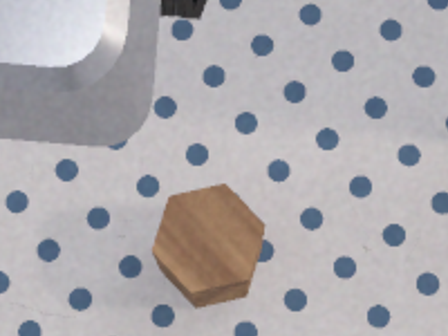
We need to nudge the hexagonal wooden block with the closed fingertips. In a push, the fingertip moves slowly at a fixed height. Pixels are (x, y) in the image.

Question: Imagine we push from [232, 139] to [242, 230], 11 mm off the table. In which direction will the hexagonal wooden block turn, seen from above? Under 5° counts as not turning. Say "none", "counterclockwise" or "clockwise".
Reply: clockwise
